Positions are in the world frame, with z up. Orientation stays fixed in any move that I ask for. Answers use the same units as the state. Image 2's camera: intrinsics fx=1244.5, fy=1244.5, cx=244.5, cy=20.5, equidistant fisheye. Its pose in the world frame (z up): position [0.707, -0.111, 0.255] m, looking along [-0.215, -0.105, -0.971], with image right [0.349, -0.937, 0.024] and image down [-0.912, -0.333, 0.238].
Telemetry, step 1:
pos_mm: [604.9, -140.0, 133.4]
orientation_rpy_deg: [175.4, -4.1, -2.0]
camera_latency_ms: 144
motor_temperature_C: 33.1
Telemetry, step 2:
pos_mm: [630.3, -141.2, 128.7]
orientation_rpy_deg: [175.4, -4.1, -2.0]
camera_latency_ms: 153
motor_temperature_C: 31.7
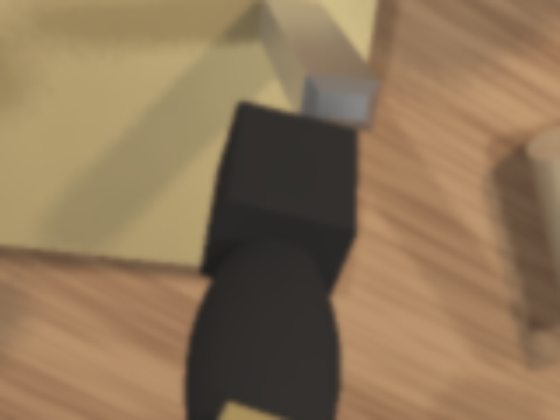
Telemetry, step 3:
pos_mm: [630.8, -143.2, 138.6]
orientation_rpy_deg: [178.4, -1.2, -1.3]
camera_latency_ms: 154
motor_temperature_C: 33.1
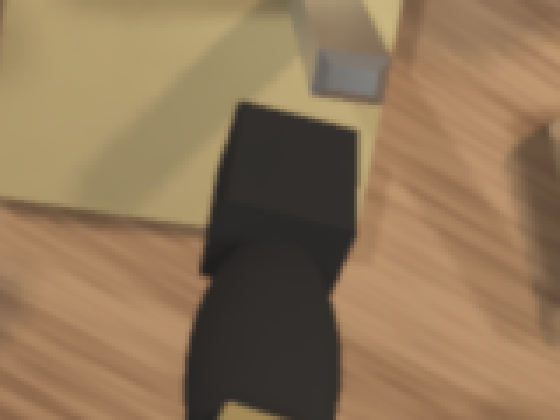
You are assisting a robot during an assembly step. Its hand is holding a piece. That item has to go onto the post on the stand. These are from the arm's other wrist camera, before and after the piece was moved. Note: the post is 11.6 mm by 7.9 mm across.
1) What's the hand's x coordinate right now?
630.8
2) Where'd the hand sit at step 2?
[630.3, -141.2, 128.7]
